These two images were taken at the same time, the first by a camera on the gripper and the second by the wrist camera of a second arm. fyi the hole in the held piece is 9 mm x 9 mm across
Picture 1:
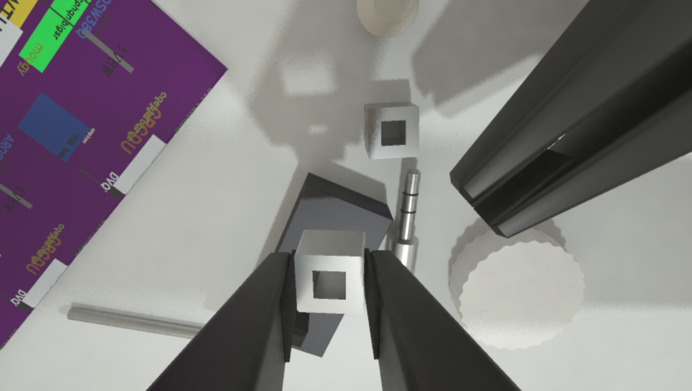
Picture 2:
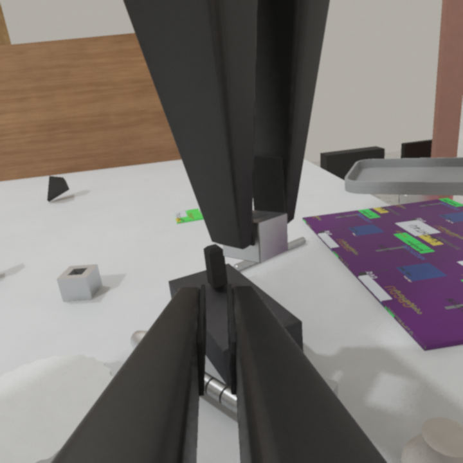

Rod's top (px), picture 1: (293, 339)
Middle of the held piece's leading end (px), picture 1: (334, 256)
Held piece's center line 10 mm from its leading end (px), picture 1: (331, 275)
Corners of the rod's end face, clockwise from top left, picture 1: (290, 333), (301, 336), (297, 346), (286, 342)
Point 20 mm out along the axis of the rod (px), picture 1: (288, 383)
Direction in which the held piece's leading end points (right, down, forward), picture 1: [0.07, -0.37, 0.92]
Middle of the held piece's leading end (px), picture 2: (255, 253)
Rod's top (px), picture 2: (213, 246)
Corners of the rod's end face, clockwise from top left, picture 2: (207, 245), (215, 243), (219, 246), (210, 248)
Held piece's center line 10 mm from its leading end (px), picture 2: (254, 228)
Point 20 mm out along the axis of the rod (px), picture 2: (208, 206)
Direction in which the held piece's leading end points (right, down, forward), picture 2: [0.06, 0.97, 0.24]
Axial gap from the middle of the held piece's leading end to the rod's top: 10 mm
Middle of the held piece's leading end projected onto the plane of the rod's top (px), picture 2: (257, 275)
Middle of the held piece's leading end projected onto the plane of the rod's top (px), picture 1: (334, 242)
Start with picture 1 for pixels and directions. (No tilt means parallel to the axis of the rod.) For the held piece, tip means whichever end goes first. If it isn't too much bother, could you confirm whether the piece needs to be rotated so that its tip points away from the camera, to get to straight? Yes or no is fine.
Yes
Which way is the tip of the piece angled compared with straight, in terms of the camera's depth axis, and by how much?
Toward the camera, 3.2°
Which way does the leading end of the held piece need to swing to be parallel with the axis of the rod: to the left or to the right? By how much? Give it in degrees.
Left, 6.0°
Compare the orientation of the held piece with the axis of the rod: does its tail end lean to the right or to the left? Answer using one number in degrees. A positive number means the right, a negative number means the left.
-6.0
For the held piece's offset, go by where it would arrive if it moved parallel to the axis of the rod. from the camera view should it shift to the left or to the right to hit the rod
to the left
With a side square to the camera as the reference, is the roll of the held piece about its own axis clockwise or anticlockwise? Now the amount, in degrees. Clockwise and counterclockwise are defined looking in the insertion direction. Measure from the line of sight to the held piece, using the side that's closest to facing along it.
Anticlockwise, 10.0°
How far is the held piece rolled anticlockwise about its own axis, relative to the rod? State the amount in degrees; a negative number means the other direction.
+24.2
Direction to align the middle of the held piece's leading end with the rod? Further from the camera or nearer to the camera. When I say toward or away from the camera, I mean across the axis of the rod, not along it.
Further
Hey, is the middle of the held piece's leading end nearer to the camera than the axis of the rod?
Yes
